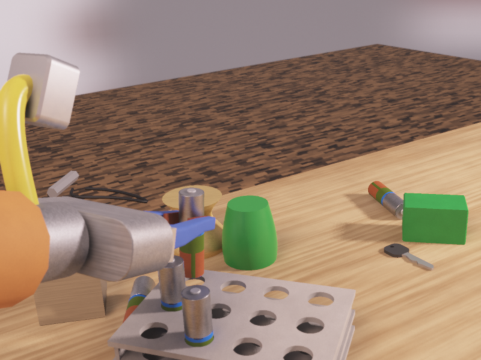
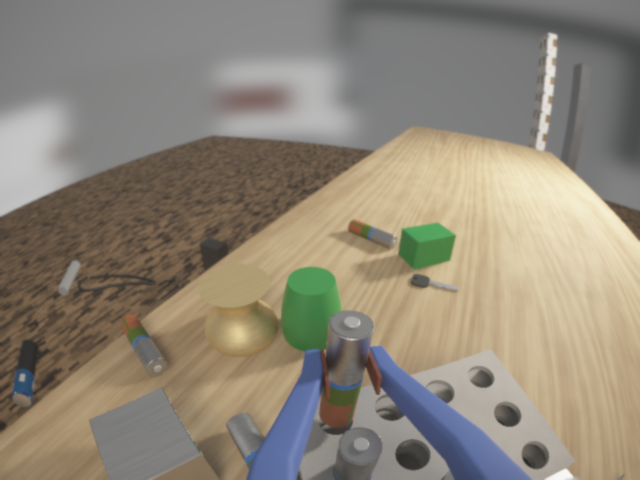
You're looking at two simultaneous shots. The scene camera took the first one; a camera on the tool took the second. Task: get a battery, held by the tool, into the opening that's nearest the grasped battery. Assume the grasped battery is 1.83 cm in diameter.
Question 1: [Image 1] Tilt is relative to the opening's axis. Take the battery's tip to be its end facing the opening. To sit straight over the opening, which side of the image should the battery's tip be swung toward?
Right
